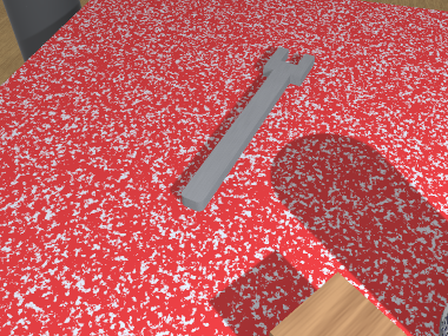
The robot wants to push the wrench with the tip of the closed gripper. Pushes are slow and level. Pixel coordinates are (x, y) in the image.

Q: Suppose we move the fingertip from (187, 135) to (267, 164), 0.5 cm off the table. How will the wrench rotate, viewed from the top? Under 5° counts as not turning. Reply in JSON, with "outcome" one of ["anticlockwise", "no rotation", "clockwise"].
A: {"outcome": "anticlockwise"}
